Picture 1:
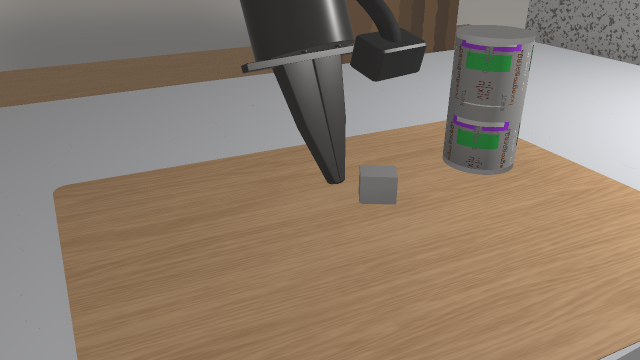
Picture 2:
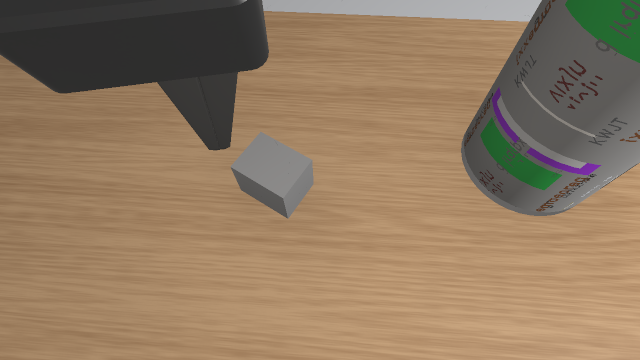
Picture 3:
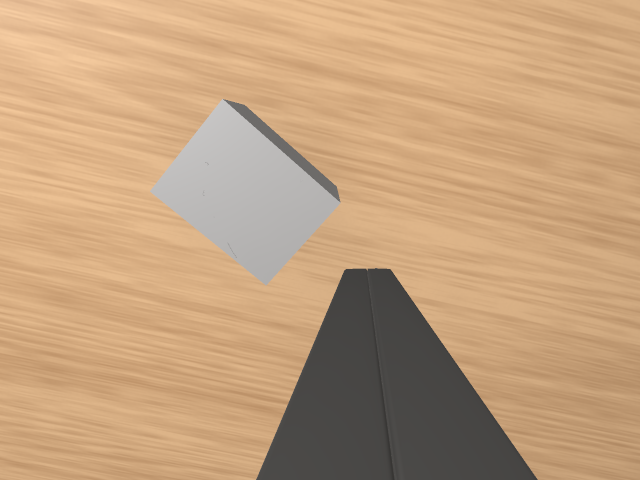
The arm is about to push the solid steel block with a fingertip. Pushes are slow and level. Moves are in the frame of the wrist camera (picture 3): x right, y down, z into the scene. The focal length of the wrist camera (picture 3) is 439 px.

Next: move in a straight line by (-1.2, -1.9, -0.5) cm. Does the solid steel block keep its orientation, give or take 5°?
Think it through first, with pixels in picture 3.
The push goes from (366, 281) to (316, 201).
In picture 3, it goes mostly up.
The center of mass is at (254, 188).
The push's line passes right of the center of mass.
Pushing up, right of the center of mass, turns it counterclockwise.
Answer: No

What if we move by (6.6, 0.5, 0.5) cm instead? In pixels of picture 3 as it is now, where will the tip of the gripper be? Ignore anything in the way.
(633, 301)

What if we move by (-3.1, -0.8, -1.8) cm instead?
(214, 249)

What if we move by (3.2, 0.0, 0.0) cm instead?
(501, 281)

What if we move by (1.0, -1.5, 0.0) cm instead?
(408, 218)
